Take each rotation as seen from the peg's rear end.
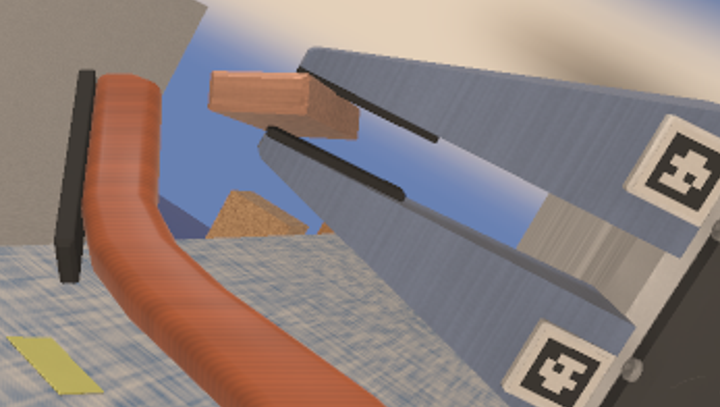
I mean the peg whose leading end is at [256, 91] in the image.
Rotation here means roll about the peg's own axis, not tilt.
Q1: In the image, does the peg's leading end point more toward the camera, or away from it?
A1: Toward
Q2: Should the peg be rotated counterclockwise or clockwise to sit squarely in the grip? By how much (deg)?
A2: 25.7° counterclockwise
